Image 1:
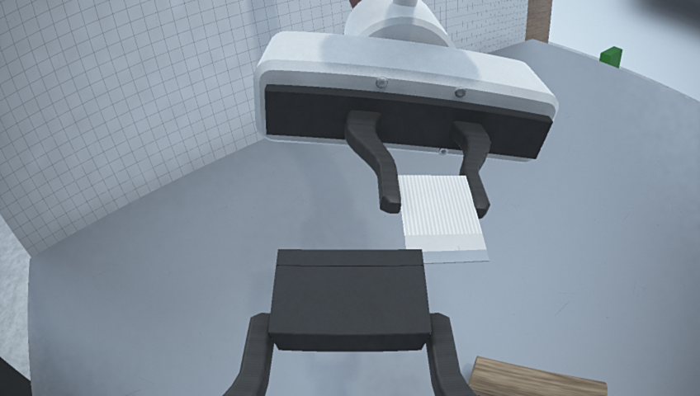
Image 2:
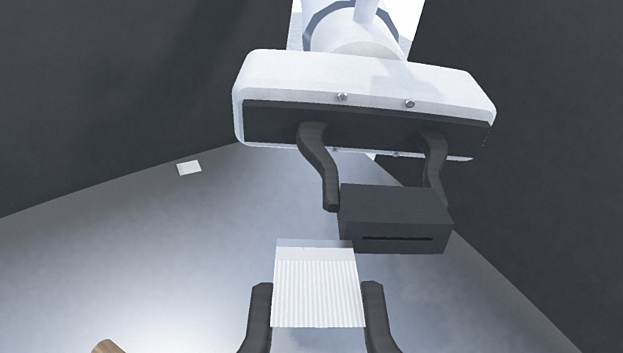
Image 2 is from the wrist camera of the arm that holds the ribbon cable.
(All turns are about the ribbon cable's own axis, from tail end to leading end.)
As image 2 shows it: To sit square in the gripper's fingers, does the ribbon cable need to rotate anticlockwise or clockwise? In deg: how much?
4 degrees anticlockwise
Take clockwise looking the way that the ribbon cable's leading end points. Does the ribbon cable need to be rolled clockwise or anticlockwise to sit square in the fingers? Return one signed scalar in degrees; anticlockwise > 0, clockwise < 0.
4
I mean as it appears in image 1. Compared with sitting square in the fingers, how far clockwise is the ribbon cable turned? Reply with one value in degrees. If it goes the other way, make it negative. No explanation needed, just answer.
-4
